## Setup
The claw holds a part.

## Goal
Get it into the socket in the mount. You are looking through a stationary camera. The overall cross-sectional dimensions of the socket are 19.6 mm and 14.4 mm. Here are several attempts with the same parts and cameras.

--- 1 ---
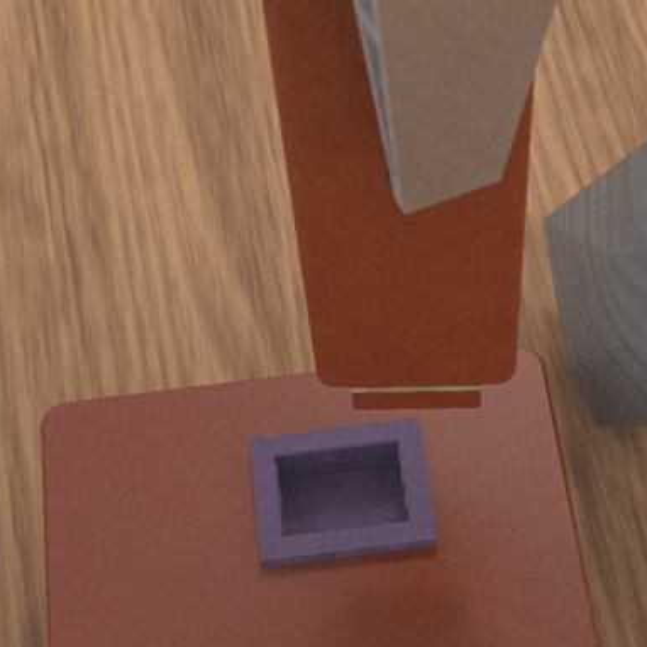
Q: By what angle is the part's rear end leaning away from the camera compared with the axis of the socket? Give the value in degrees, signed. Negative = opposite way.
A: 0

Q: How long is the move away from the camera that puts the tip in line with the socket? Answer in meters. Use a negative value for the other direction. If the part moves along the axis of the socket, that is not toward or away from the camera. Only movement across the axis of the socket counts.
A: -0.004

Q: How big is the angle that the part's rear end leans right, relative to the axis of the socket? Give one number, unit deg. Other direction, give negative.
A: 0

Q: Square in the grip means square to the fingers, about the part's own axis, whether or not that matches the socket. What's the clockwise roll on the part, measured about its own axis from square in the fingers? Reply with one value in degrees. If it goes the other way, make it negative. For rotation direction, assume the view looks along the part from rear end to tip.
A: 23
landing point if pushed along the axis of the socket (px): (420,459)
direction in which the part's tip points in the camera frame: [0.02, 0.42, 0.91]

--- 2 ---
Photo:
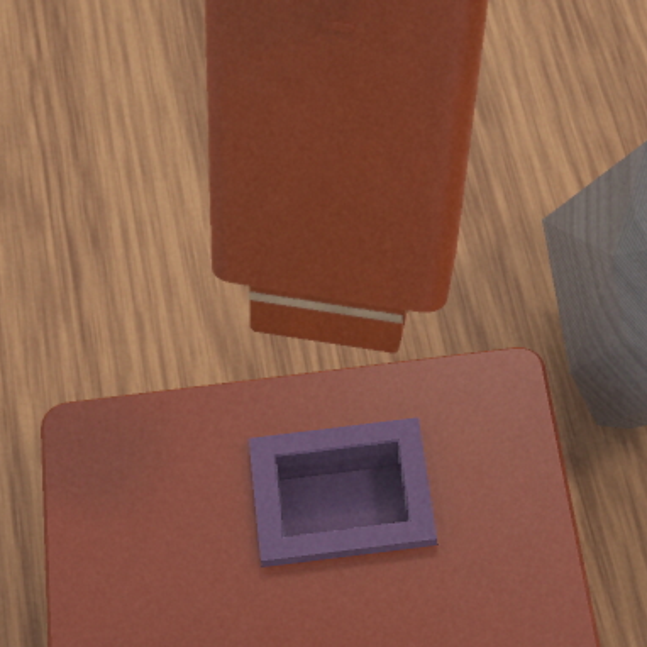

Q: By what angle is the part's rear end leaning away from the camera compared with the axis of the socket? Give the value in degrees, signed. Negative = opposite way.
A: 13

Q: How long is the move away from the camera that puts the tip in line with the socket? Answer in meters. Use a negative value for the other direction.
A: 0.007

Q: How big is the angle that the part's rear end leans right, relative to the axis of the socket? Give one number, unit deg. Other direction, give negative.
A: 8
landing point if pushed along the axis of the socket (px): (359,527)
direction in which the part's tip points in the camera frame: [-0.08, 0.63, 0.77]
